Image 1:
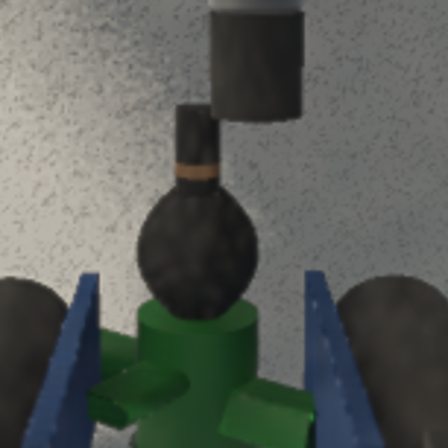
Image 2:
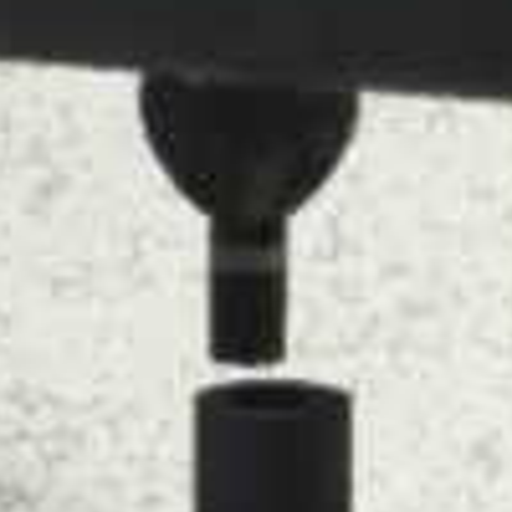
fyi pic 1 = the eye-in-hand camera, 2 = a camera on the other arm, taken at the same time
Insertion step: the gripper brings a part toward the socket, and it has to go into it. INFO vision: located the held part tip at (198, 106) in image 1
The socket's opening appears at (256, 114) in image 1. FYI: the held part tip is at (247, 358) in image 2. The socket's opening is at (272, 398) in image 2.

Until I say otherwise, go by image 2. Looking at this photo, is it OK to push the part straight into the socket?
No. Shift the part 1 mm to the right and 6 mm toward the viewer. Then slide it straight in.
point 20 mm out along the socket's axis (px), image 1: (255, 367)
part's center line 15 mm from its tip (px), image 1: (197, 287)
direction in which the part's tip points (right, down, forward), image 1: [0.00, -0.99, -0.15]
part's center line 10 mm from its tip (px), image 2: (249, 141)
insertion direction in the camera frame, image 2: [-0.01, 0.98, 0.20]
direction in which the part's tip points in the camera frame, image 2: [-0.01, 0.98, 0.19]
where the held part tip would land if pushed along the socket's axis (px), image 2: (247, 362)
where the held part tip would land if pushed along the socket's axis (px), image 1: (198, 104)

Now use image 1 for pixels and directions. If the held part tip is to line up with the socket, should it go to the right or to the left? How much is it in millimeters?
4 mm right

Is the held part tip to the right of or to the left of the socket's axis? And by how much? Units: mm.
4 mm left
